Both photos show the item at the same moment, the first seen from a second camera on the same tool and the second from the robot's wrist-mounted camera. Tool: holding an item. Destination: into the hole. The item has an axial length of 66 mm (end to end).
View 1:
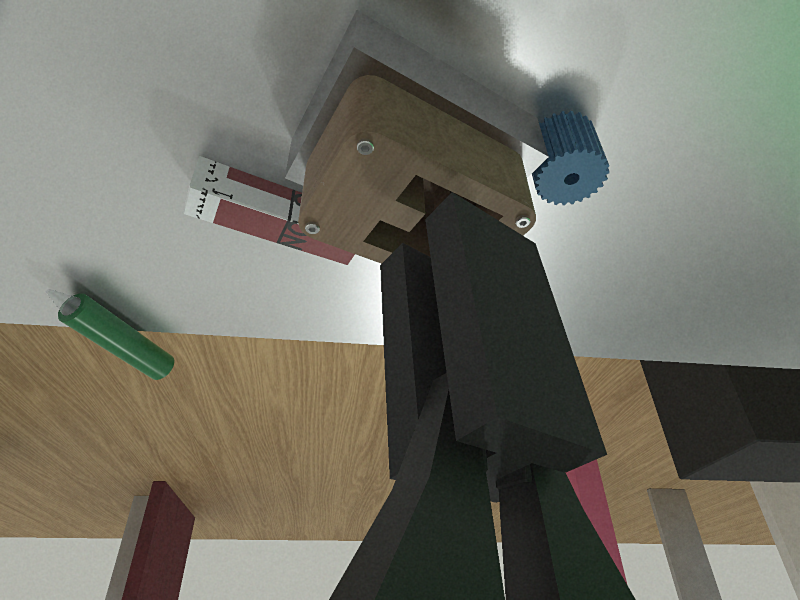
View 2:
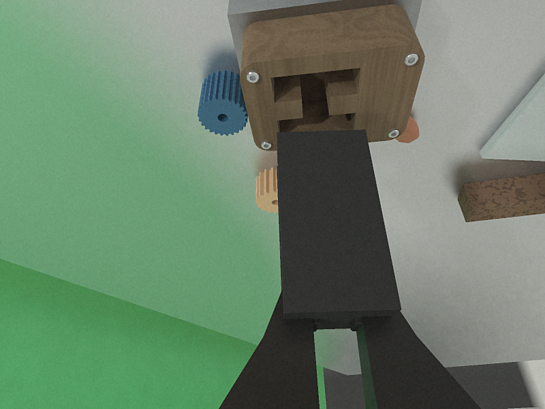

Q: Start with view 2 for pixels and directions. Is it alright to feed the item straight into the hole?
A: No. Tilt the item's tail end 5 deg to the near side, pivoting on its tip. Turn it 6 deg counterclockwise, as seen from its tail end. Shift the item 1.8 mm right and 10.3 mm to the near side. Then push it straight in.
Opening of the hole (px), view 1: (431, 229)
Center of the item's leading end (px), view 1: (456, 254)
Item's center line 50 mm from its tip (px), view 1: (484, 400)
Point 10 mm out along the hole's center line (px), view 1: (432, 251)
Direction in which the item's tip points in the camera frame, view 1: [-0.06, -0.76, 0.65]
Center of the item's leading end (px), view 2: (316, 157)
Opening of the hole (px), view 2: (315, 107)
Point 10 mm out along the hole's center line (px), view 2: (317, 124)
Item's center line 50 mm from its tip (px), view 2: (329, 273)
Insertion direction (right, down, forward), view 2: [-0.01, -0.83, 0.55]
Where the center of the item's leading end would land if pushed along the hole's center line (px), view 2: (313, 126)
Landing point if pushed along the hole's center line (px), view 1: (452, 211)
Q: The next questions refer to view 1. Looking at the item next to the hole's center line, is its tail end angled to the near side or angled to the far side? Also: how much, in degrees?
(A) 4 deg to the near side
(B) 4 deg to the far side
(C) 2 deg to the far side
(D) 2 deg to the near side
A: A
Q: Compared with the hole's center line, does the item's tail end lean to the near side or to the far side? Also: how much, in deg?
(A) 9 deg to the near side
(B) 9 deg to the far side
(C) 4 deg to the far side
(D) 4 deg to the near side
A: D
